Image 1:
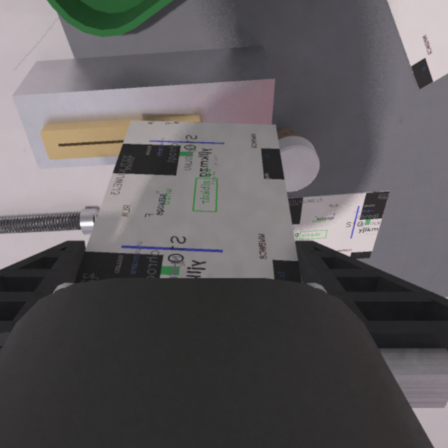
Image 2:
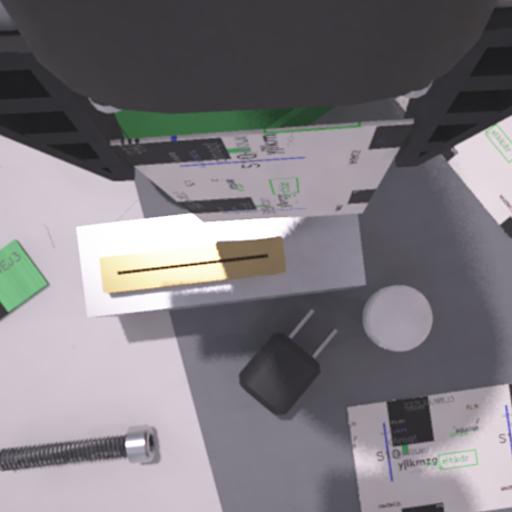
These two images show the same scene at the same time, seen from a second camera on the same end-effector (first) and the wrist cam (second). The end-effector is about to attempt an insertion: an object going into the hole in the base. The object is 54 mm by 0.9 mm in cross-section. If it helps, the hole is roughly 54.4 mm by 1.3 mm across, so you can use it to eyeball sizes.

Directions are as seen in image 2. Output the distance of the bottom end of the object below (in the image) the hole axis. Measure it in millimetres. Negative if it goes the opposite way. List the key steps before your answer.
Tip at (282, 217), hole at (192, 264)
Gap along the axis ≈ 11.1 mm
Pushed straight in, it lands at (281, 222)
Its miss has a component of 42.0 px toward the top of the picture
Scale that way ≈ 2.78 px/mm
Offset = 42.0 / 2.78 = 15.1 mm
Answer: -15.1
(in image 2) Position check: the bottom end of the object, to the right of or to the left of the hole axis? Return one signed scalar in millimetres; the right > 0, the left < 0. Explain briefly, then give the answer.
Tip at (282, 217), hole at (192, 264)
Gap along the axis ≈ 11.1 mm
Pushed straight in, it lands at (281, 222)
Its miss has a component of 88.9 px to the right
Scale that way ≈ 2.78 px/mm
Offset = 88.9 / 2.78 = 32.0 mm
Answer: 32.0
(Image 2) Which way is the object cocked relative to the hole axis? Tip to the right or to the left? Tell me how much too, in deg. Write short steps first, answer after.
Tip at (282, 217)
50 mm back along its center line: (272, 181)
If it were straight, that would be at (285, 180)
The difference has a component of 13.4 px to the left
At about 4.1 px/mm, that's 13.4 / 4.1 = 3.3 mm
Its back end leans asin(3.3 / 50) = 4° that way, so its tip points to the right
Answer: right, 4 degrees
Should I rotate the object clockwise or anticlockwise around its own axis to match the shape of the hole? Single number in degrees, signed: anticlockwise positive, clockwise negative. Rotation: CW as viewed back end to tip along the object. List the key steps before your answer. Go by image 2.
Across its tip, its midline runs from (207, 221) to (358, 212)
Matched to the hole, that would run from (207, 226) to (357, 207)
So it's rolled about 4° clockwise
Answer: 4
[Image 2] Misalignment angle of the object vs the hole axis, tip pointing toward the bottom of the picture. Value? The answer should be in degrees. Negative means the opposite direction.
0
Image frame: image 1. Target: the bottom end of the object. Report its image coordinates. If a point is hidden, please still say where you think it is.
(202, 123)
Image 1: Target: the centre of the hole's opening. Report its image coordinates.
(122, 141)
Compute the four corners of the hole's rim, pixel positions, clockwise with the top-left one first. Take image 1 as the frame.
(60, 143), (185, 136), (185, 139), (61, 146)
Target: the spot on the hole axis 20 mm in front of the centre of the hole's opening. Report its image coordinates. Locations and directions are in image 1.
(116, 167)
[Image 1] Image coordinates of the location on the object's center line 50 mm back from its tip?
(195, 204)
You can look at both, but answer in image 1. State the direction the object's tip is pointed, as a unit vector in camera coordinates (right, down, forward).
[0.07, -0.71, 0.70]
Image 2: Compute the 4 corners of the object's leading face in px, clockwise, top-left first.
(207, 220), (358, 210), (358, 213), (207, 223)
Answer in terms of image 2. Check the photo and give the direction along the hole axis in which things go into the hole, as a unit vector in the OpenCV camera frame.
[-0.01, 0.00, 1.00]
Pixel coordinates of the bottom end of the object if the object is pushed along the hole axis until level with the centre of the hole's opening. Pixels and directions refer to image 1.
(202, 110)
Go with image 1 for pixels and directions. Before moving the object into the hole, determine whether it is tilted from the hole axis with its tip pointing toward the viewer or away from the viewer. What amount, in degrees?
toward, 1 degree
